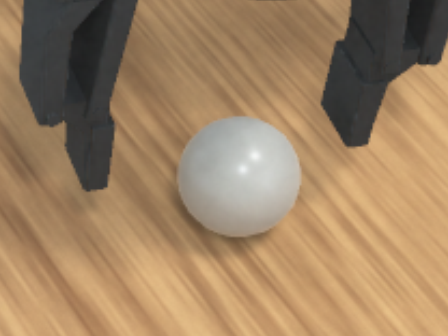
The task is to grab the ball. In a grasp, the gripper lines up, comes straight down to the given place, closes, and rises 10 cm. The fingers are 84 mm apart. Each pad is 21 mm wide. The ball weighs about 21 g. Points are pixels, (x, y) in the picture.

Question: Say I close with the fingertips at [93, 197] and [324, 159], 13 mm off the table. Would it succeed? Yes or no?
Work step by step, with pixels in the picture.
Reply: Way in: clear.
The fingers overlap it by 28 mm from their tips.
Width at the pads: 40 mm
Once gripped, the pads press on it head-on.
Weight: about 21 g
Center of mass: [238, 176], 8 mm horizontally from the middle of where it's gripped
The pads can hold that.
Answer: Yes
